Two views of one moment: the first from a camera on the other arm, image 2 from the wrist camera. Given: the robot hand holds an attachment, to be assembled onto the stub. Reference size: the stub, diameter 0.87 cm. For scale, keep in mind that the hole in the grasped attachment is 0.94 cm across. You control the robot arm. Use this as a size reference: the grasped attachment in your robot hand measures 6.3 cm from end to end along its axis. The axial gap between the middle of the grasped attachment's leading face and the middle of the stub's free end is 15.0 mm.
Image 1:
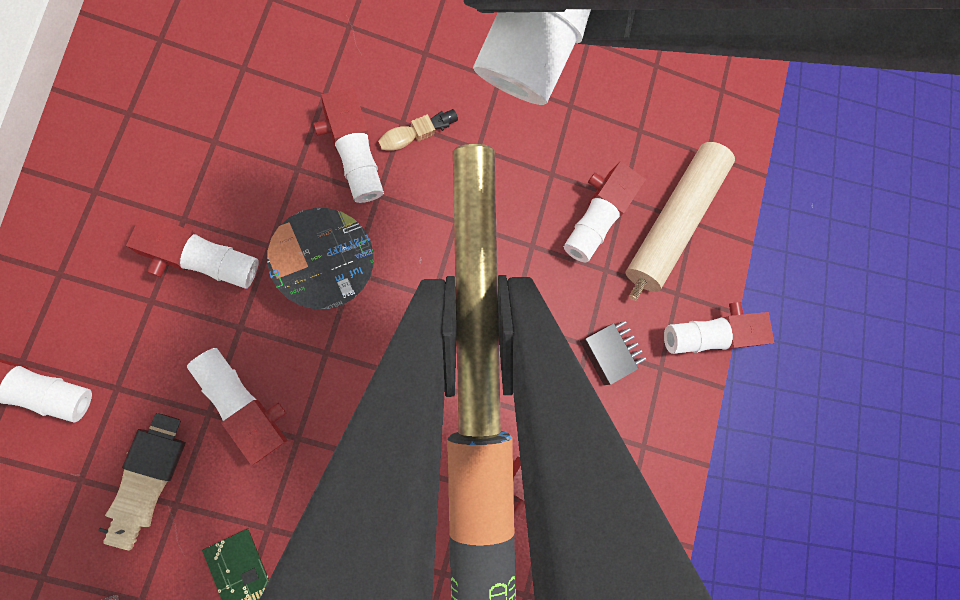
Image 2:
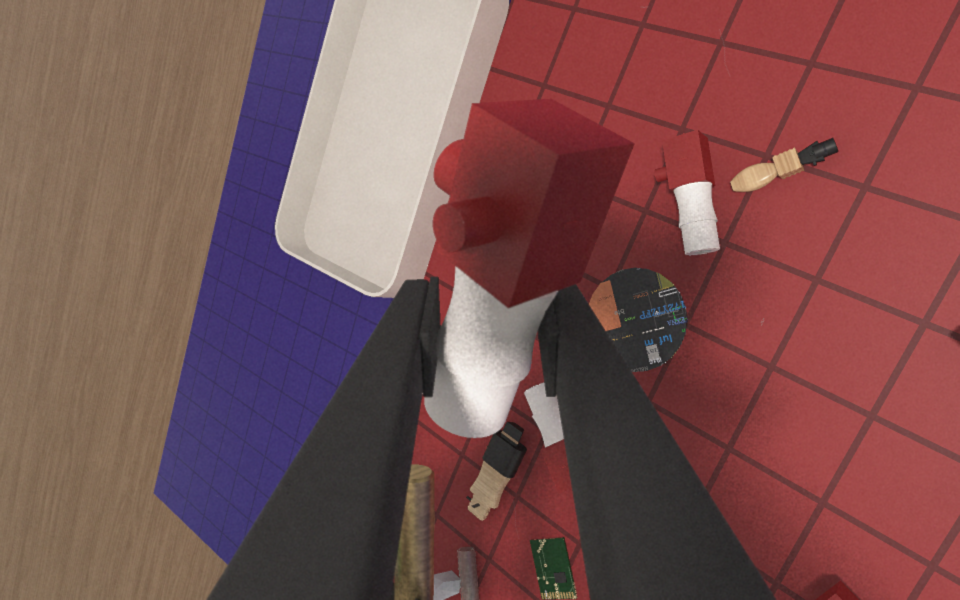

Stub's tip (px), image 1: [473, 148]
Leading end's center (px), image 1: [509, 86]
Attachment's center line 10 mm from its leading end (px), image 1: [529, 43]
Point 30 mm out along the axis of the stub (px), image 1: [470, 3]
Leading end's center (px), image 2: [465, 407]
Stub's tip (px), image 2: [414, 471]
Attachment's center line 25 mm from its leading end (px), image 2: [495, 312]
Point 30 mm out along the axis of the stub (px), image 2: [414, 335]
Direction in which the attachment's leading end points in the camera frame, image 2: [-0.24, 0.80, 0.55]
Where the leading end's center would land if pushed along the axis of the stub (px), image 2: [464, 474]
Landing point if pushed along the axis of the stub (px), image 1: [511, 155]
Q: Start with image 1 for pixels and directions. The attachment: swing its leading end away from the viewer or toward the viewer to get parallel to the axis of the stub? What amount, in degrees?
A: Toward, 7 degrees
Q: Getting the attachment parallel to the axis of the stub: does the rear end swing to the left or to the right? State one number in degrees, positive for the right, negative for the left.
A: -27
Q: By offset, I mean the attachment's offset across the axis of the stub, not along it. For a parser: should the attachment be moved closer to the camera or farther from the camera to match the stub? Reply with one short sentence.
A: It should be moved closer to the camera.
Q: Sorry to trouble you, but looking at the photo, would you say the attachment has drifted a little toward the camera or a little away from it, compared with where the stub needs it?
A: away
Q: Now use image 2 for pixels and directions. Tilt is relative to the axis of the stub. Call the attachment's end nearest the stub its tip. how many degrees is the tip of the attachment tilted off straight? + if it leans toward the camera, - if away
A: -25°
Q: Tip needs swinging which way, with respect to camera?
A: Toward the camera.
